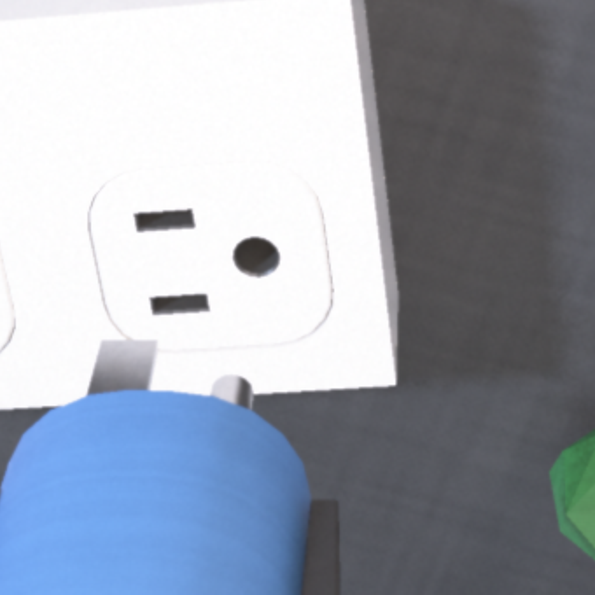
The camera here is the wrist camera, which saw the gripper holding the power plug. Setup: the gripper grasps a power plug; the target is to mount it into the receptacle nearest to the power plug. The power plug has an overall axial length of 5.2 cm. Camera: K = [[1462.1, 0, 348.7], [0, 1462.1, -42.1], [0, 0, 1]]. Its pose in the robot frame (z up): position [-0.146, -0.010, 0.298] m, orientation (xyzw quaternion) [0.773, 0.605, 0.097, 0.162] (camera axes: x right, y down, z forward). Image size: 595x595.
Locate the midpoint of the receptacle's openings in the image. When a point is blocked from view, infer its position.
(211, 260)
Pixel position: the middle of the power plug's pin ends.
(180, 387)
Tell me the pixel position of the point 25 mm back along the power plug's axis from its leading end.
(148, 562)
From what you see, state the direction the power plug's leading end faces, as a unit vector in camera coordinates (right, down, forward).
[0.02, -0.41, 0.91]
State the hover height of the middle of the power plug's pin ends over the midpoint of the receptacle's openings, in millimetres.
25.8 mm
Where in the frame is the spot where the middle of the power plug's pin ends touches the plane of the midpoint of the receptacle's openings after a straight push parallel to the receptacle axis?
(211, 259)
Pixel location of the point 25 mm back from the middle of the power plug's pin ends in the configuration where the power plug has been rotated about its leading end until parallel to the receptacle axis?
(140, 554)
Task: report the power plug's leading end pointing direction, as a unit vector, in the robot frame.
[-0.05, -0.02, -1.00]
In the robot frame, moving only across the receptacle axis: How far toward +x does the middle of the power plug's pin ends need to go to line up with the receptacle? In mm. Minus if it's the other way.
0.1
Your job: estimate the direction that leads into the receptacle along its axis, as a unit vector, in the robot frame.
[0.00, 0.00, -1.00]
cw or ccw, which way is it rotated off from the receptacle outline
cw
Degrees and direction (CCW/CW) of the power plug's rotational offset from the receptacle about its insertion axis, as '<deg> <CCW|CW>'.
5 CW
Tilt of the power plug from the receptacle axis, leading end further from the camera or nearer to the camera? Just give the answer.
nearer
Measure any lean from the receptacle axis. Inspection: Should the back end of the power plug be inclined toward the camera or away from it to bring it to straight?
The back end should be inclined 2° toward the camera.
